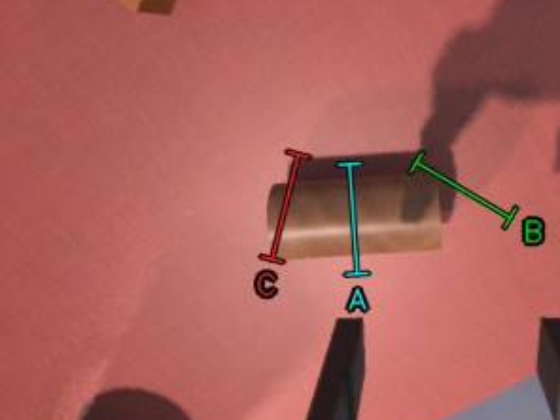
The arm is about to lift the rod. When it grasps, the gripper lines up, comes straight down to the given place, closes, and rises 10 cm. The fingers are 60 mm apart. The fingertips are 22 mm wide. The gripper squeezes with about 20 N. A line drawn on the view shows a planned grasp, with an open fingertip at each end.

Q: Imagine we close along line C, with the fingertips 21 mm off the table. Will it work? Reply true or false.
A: true
